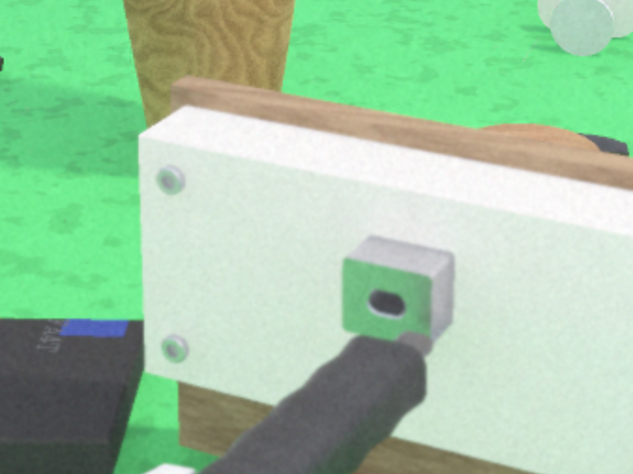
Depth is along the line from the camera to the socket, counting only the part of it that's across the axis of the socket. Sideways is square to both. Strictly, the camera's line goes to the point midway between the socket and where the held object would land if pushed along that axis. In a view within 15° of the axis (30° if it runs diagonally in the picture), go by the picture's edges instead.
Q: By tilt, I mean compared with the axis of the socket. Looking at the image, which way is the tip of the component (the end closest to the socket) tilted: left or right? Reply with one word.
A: right

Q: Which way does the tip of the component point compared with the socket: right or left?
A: Right

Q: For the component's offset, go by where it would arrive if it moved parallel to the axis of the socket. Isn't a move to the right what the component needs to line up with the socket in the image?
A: No

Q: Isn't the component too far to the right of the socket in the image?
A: Yes

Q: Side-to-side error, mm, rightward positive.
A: 6 mm
